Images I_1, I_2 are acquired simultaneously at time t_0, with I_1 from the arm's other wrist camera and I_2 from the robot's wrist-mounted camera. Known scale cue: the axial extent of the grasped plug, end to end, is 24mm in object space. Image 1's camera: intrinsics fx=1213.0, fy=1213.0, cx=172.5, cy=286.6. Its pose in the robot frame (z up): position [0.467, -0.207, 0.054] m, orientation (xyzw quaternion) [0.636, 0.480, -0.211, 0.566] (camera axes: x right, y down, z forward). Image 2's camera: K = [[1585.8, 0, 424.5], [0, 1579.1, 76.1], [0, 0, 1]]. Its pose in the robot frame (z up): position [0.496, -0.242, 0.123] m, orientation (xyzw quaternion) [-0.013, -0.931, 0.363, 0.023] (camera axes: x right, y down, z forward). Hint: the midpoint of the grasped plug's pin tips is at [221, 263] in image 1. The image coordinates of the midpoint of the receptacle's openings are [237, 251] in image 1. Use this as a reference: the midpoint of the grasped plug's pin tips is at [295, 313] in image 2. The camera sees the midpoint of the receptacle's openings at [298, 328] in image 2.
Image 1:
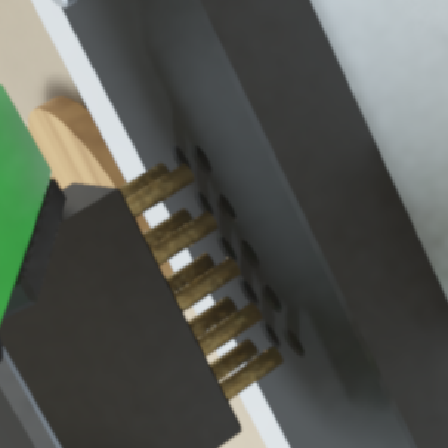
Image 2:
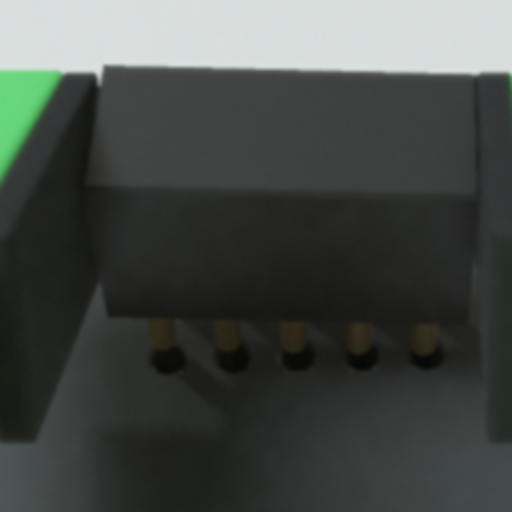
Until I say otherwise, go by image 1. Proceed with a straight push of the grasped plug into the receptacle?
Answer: No. Twist the grasped plug 2.4° anticlockwise, as seen from its back end. Then slide it straight in.
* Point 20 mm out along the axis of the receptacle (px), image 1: [65, 361]
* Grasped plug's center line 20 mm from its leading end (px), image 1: [50, 375]
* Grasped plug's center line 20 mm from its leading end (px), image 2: [287, 160]
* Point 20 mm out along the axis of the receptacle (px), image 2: [291, 171]
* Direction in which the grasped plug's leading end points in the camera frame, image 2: [-0.04, 0.65, 0.76]
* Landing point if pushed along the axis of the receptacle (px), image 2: [296, 327]
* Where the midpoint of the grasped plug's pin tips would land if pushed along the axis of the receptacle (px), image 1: [238, 253]
